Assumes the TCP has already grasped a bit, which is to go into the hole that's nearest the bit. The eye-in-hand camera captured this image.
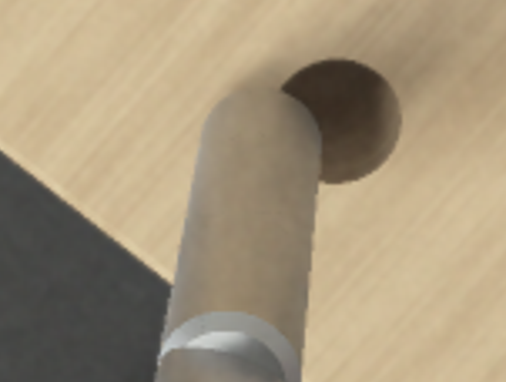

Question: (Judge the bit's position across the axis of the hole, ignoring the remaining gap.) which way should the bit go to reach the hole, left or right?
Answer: right
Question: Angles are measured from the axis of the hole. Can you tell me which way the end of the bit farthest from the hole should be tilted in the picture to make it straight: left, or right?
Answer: Right
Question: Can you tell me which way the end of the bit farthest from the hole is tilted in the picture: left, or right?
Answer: Left
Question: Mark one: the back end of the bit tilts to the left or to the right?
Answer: left
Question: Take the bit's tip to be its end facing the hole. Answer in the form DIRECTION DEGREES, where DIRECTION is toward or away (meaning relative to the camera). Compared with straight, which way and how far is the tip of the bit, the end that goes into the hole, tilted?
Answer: toward 4
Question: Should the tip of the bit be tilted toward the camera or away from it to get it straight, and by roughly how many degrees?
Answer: Away from the camera, 4°
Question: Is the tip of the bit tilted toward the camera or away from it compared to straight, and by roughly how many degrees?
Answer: Toward the camera, 4°
